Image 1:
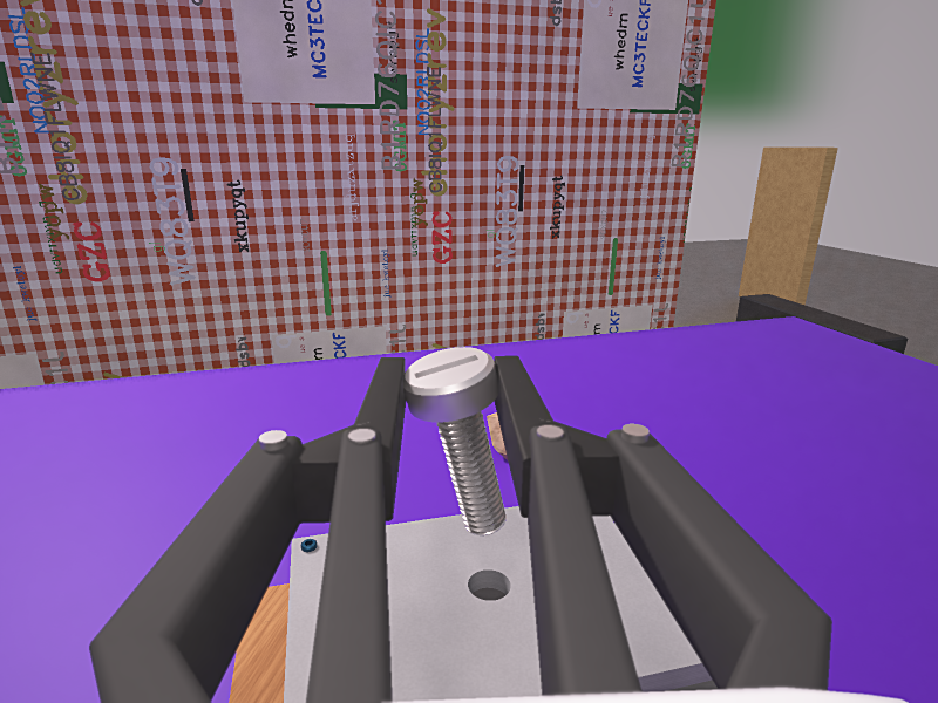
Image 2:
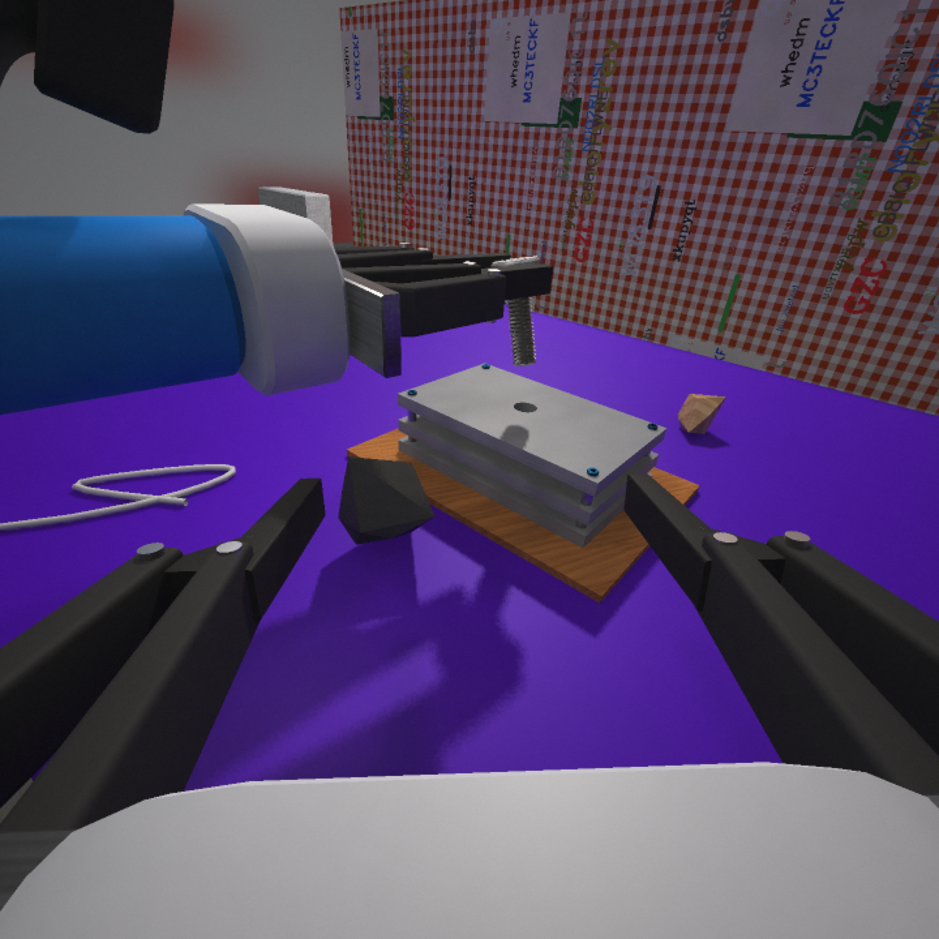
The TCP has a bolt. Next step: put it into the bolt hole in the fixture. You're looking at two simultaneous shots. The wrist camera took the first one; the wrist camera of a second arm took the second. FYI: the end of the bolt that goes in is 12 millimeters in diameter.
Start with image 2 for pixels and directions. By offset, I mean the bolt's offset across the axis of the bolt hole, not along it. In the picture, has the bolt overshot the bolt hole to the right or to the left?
It has overshot to the left.
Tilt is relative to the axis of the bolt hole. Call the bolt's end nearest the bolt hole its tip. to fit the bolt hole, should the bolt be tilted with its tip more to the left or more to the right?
left
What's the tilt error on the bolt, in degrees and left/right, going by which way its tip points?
12° right
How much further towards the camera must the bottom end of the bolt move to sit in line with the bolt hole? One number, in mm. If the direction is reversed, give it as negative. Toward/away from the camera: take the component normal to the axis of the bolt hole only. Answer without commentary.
-1
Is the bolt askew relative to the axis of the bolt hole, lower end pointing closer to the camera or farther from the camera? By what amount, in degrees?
6° closer
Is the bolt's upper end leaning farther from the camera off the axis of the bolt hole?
Yes
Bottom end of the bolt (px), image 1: (485, 521)
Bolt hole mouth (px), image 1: (489, 584)
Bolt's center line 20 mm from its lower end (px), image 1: (470, 462)
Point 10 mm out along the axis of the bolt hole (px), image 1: (489, 556)
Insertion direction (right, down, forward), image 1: [0.00, 0.94, 0.34]
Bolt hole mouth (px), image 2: (525, 407)
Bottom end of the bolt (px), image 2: (524, 363)
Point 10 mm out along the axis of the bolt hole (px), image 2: (527, 389)
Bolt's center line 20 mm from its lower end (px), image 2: (520, 322)
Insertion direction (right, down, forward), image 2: [-0.07, 0.85, 0.53]
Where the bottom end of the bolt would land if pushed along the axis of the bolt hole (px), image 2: (519, 407)
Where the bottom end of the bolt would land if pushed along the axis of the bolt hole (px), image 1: (484, 591)
